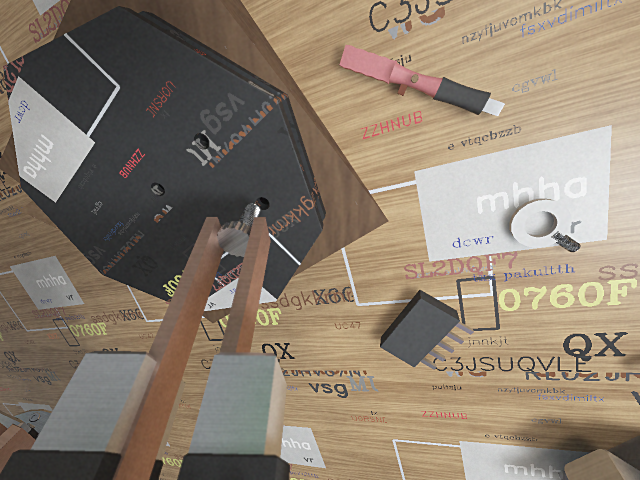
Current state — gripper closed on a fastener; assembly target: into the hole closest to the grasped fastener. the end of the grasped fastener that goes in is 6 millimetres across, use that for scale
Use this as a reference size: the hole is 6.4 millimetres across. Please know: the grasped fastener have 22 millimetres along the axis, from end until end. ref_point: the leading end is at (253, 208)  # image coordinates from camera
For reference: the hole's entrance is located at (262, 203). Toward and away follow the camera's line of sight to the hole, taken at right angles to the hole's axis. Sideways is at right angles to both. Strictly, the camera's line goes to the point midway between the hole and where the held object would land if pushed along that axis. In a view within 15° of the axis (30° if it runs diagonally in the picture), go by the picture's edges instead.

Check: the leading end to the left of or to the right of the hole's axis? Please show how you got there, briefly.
Leading end at (253, 208), hole at (262, 203)
Gap along the axis ≈ 6.9 mm
Pushed straight in, it lands at (258, 201)
Its miss has a component of 4.8 px left
Scale that way ≈ 2.31 px/mm
Offset = 4.8 / 2.31 = 2.1 mm
Final answer: Left
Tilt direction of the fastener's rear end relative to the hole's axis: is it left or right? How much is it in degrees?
4 degrees right
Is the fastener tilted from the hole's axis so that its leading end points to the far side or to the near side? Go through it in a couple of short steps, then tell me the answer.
Leading end at (253, 208)
20 mm back along its center line: (237, 239)
If it were straight, that would be at (236, 234)
The difference has a component of 4.8 px to the far side
At about 2.09 px/mm, that's 4.8 / 2.09 = 2.3 mm
Its rear end leans asin(2.3 / 20) = 7° that way, so its leading end points to the near side
Final answer: Near side
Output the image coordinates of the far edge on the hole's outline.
(259, 208)
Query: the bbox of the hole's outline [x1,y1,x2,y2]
[255, 197, 269, 210]
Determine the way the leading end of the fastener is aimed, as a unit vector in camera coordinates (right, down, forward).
[0.12, -0.66, 0.74]
